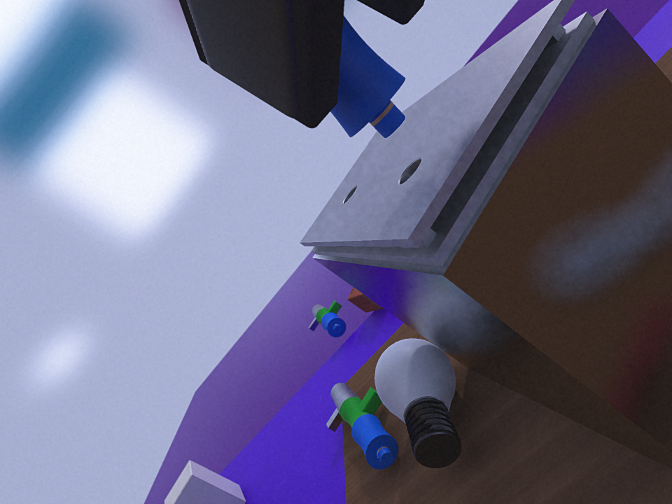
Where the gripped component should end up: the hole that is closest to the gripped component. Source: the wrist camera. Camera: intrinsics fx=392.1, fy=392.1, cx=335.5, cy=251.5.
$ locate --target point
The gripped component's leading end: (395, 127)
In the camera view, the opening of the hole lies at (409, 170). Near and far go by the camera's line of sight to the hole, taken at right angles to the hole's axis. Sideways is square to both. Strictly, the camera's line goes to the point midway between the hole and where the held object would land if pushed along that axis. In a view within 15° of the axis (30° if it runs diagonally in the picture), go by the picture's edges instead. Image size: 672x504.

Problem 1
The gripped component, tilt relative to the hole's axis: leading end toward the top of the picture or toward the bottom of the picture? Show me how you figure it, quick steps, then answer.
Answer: Leading end at (395, 127)
10 mm back along its center line: (360, 91)
If it were straight, that would be at (357, 94)
The difference has a component of 4.9 px toward the top of the picture
At about 5.38 px/mm, that's 4.9 / 5.38 = 0.9 mm
Its back end leans asin(0.9 / 10) = 5° that way, so its leading end points toward the bottom of the picture
=> Down
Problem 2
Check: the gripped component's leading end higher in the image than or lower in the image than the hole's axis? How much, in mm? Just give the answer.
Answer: Higher, 4.7 mm
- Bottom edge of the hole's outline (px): (399, 183)
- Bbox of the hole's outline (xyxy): [398, 158, 420, 183]
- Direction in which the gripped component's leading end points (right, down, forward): [0.73, 0.64, 0.26]
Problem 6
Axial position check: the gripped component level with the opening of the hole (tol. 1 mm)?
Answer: No
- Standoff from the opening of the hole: 8.4 mm
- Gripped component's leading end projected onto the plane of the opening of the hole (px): (425, 153)
